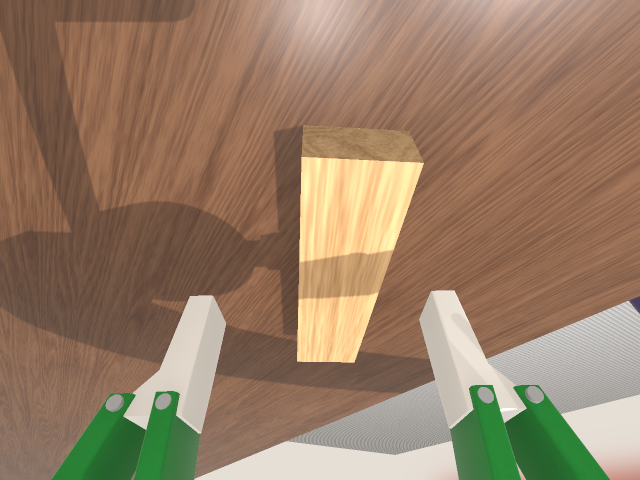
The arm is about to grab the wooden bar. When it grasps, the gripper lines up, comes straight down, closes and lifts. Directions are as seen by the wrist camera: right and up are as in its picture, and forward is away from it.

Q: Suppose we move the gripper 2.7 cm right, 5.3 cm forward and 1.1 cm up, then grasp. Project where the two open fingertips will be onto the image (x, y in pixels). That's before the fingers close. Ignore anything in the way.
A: (293, 272) and (438, 269)

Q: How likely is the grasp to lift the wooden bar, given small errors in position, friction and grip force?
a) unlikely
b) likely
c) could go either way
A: b
